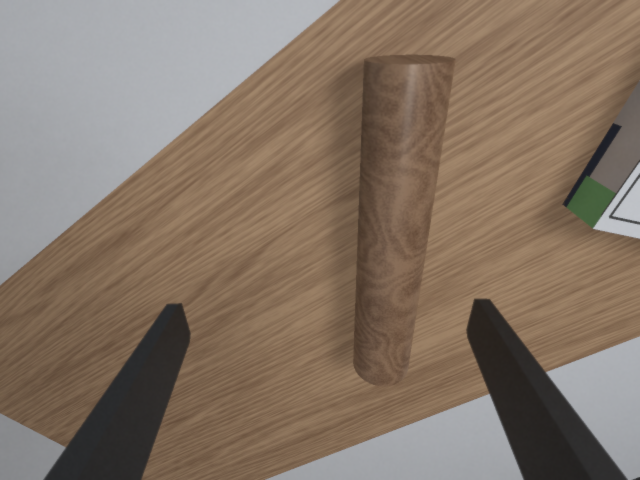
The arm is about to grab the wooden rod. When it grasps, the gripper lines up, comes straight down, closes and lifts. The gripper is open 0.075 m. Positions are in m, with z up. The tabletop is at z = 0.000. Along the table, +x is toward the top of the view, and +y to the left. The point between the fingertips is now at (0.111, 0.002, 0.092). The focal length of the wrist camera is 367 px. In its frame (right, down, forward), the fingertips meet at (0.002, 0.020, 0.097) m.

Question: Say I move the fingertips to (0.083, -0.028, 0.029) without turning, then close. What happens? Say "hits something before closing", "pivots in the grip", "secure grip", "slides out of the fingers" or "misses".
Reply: slides out of the fingers

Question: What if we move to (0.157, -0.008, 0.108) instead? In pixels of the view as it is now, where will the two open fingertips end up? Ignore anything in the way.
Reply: (164, 181) and (627, 172)

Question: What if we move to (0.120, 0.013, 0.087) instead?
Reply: (147, 280) and (429, 275)

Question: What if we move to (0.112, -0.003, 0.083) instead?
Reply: (214, 294) and (476, 290)
